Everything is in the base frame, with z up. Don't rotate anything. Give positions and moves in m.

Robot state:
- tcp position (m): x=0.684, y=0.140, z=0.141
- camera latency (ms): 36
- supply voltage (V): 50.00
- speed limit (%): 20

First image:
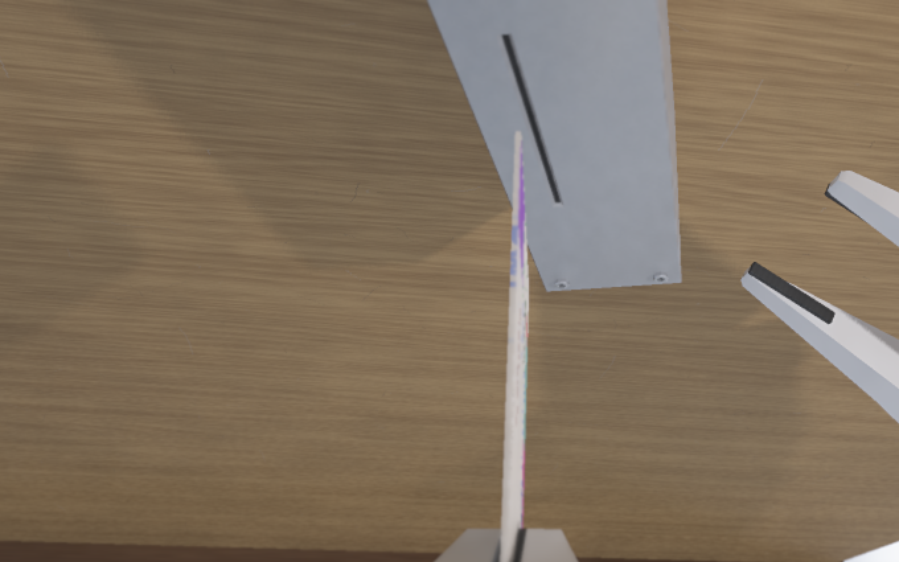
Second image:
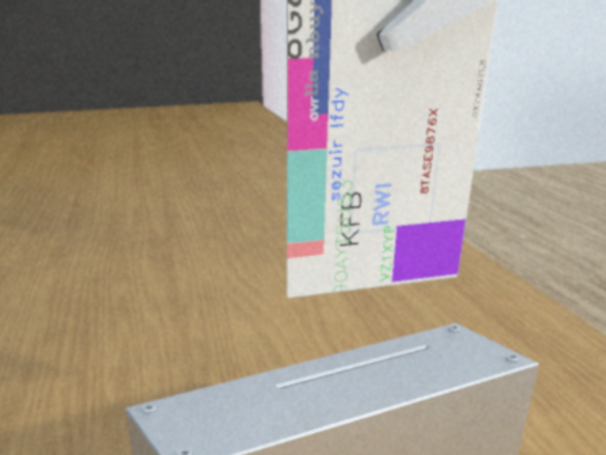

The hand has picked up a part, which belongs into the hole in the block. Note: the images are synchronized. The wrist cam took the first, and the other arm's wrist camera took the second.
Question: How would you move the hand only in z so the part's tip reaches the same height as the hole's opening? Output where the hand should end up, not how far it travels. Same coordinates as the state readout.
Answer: x=0.684, y=0.140, z=0.117

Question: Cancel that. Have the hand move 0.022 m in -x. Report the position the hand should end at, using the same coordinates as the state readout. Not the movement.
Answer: x=0.662, y=0.140, z=0.141

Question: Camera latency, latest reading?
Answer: 36 ms
